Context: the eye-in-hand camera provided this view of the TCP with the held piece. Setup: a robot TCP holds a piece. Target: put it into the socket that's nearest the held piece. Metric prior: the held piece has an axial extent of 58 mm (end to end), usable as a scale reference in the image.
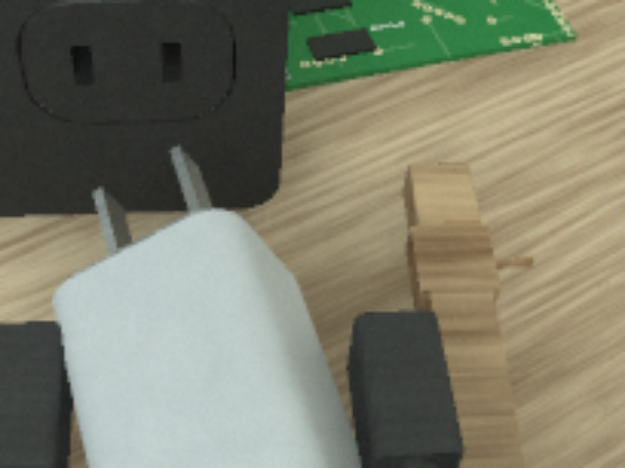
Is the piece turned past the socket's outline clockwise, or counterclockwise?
counterclockwise
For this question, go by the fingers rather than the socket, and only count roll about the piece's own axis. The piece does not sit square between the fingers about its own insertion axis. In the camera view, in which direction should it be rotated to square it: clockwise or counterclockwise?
Clockwise
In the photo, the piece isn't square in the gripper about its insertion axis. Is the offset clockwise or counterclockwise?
Counterclockwise
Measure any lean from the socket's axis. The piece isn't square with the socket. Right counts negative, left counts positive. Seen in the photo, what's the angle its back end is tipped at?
-13°
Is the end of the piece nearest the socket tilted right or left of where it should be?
left
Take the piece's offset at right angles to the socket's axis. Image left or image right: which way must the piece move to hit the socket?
Image left
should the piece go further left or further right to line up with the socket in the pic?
further left
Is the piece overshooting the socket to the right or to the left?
right
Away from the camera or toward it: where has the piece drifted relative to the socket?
Away from it
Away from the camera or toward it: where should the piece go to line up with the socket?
Toward it
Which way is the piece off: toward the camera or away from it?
Away from the camera, 11 mm.
